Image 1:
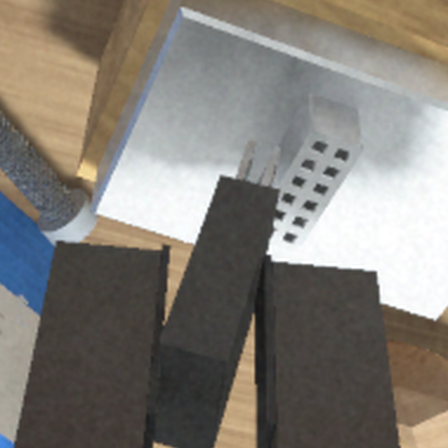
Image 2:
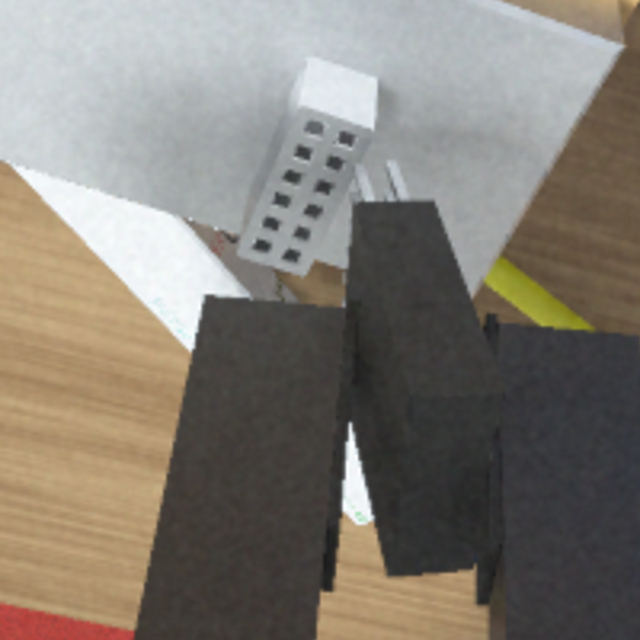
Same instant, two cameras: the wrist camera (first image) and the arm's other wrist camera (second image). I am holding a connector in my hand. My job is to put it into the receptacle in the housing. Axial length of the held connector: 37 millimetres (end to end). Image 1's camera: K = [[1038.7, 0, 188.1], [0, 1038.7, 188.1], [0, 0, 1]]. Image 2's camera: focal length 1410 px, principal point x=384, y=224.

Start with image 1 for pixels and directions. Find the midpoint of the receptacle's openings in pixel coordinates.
x=304, y=194
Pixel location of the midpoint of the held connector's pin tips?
x=256, y=190
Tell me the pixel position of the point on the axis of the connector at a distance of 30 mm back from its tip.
x=201, y=356
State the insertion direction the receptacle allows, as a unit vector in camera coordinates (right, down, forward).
[0.04, -0.65, 0.76]
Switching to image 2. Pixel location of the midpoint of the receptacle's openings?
x=303, y=195
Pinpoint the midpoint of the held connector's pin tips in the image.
x=368, y=235
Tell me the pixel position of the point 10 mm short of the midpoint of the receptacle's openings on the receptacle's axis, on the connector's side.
x=294, y=258
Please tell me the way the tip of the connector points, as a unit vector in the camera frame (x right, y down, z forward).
[-0.18, -0.58, 0.80]
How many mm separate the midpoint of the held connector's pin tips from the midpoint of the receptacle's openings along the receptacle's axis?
2.8 mm
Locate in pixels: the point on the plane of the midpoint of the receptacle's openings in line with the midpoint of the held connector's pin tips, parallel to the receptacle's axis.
x=369, y=218
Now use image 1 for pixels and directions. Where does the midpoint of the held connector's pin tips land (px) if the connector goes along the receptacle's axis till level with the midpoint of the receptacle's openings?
x=256, y=177
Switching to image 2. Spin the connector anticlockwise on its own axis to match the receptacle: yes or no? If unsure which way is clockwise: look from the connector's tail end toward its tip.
No
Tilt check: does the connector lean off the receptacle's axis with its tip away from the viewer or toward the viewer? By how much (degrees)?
Away, 6°
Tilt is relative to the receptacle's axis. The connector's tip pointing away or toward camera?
away
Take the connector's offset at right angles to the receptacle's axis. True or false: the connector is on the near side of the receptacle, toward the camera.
False
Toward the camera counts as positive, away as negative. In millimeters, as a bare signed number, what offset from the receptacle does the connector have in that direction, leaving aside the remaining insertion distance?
-2.2
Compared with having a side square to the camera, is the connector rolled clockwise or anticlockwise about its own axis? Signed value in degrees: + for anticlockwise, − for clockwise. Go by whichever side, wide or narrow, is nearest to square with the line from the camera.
-18
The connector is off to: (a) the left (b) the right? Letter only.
b
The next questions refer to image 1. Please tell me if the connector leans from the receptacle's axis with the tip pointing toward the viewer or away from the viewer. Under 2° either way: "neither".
Toward
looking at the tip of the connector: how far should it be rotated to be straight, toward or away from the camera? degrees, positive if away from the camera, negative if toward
+3°
